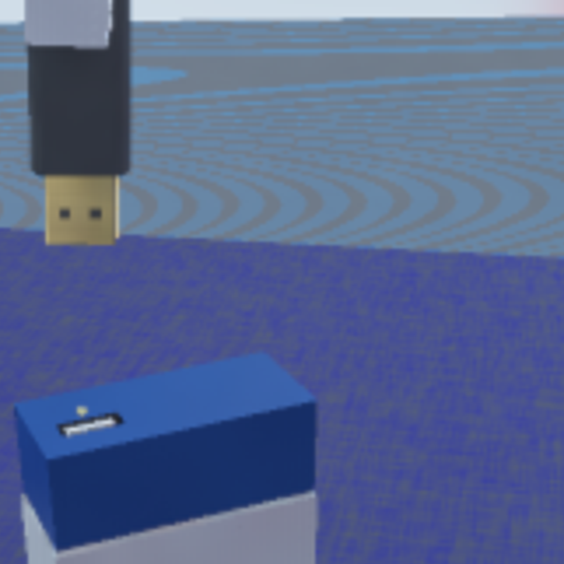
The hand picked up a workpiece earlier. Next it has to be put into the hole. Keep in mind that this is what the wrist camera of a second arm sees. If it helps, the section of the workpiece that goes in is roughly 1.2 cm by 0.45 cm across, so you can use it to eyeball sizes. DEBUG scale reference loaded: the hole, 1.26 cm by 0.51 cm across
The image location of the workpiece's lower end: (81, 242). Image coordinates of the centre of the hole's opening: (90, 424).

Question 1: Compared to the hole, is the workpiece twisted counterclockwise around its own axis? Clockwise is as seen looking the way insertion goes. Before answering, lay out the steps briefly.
Across its lower end, its midline runs from (47, 241) to (115, 242)
Matched to the hole, that would run from (48, 245) to (114, 238)
So it's rolled about 22° clockwise
So: No
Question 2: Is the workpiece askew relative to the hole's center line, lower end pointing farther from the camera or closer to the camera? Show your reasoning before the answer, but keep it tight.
If it were straight, the workpiece would be seen about 70° from end-on
It's seen about 74° from end-on
Its back end leans 74 - 70 = 4° farther from the camera, so its lower end points closer to the camera
So: Closer
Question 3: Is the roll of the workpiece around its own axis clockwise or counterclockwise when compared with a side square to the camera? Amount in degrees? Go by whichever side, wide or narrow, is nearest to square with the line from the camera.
Clockwise, 5 degrees
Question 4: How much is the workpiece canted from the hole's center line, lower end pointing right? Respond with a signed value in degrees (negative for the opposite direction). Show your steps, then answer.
Lower end at (81, 242)
30 mm back along its center line: (79, 61)
If it were straight, that would be at (68, 64)
The difference has a component of 10.9 px right
At about 6.17 px/mm, that's 10.9 / 6.17 = 1.8 mm
Its back end leans asin(1.8 / 30) = 3° that way, so its lower end points left
So: -3
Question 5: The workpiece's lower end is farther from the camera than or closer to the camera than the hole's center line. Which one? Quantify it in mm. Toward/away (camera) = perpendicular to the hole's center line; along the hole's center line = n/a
Closer, 0.2 mm
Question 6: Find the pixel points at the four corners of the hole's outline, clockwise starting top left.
(54, 425), (117, 411), (126, 423), (62, 437)
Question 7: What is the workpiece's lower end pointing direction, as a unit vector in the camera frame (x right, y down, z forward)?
[0.02, 0.90, 0.44]
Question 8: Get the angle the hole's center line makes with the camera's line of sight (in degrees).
61 degrees
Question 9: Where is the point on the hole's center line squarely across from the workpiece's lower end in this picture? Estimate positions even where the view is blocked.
(76, 242)
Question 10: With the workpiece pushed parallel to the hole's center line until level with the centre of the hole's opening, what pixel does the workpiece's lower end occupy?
(94, 424)
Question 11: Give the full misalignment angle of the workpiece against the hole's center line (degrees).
5 degrees
